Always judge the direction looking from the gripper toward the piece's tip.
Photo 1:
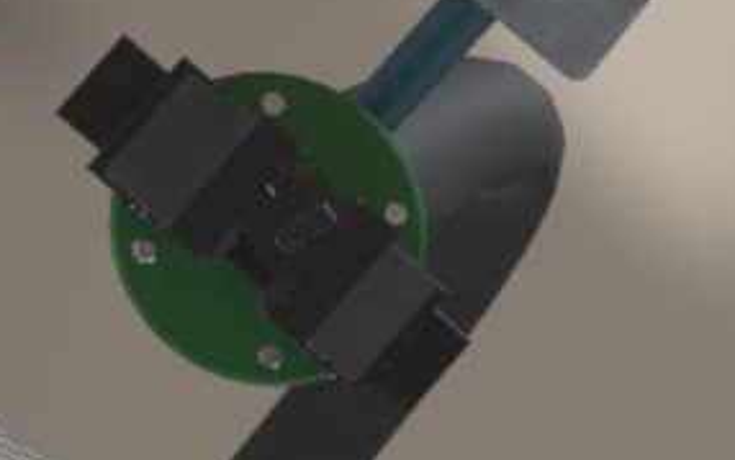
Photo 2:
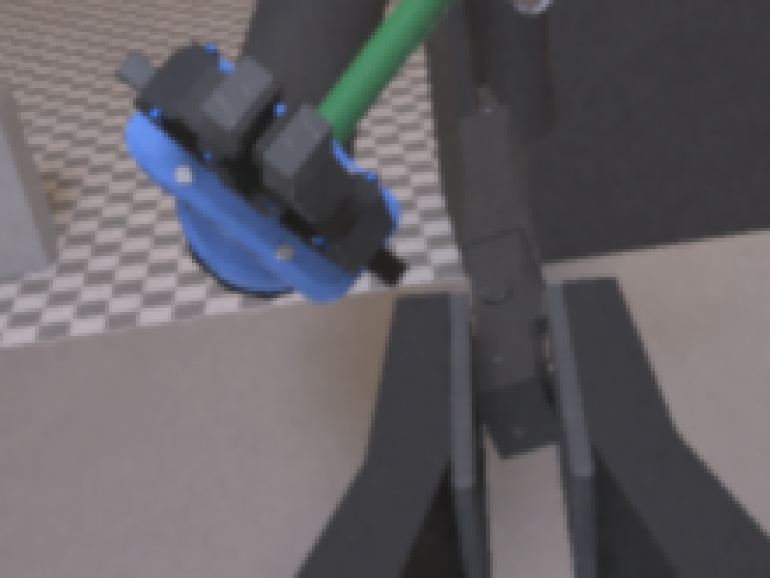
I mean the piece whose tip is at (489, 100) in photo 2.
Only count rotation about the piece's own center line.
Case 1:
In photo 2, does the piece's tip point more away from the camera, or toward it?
Away
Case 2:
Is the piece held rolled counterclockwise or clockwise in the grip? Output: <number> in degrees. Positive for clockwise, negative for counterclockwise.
-16
